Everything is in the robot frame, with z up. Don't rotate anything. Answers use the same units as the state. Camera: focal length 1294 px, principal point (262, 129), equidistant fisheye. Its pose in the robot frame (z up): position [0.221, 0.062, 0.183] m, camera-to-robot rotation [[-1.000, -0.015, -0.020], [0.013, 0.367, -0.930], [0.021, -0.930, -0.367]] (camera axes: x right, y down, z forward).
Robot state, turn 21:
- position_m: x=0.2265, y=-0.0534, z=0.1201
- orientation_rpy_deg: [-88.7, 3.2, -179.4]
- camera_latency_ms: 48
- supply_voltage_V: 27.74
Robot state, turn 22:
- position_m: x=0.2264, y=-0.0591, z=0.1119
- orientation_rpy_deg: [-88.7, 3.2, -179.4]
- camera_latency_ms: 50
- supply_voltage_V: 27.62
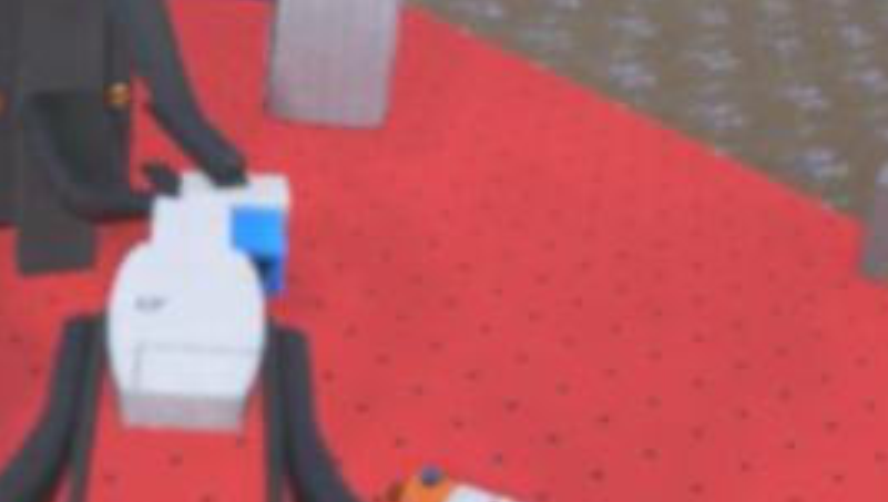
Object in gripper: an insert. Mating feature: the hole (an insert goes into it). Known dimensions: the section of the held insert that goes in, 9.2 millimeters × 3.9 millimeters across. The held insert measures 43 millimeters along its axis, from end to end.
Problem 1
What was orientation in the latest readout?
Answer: [-88.7, 3.2, -179.4]

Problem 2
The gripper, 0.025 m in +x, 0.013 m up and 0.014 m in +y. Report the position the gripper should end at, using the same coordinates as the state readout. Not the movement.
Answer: x=0.2514, y=-0.0451, z=0.1249

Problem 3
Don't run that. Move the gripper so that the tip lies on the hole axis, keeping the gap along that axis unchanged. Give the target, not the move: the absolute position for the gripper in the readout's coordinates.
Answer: x=0.2201, y=-0.0590, z=0.1007
